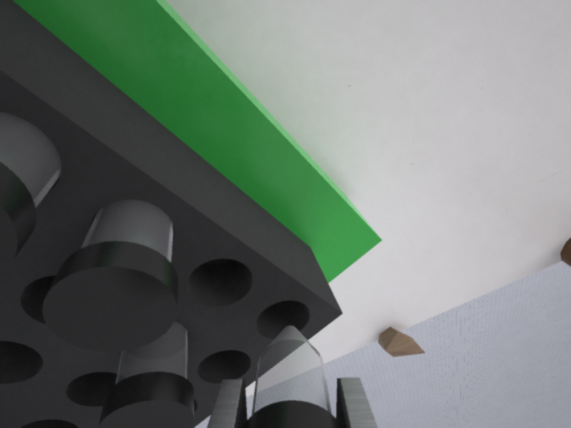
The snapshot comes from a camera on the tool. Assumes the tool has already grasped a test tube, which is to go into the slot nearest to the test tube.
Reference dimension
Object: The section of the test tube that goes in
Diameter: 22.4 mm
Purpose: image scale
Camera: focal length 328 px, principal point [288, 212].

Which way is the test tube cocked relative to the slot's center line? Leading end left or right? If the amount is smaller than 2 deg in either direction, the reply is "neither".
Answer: Right
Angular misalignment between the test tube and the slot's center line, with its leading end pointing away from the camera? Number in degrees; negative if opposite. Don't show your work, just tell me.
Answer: 20
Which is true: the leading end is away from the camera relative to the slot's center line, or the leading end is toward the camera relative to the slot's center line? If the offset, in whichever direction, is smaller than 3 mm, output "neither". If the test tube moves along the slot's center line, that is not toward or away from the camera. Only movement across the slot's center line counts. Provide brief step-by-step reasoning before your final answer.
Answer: Leading end at [290, 331], slot at [283, 320]
Gap along the axis ≈ 7.8 mm
Pushed straight in, it lands at [285, 316]
Its miss has a component of 3.4 px toward the camera
Scale that way ≈ 1.56 px/mm
Offset = 3.4 / 1.56 = 2.2 mm
Answer: neither
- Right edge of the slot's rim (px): [309, 311]
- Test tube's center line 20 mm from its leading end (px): [290, 368]
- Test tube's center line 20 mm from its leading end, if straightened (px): [304, 379]
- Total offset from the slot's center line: 2.5 mm
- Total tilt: 22 deg
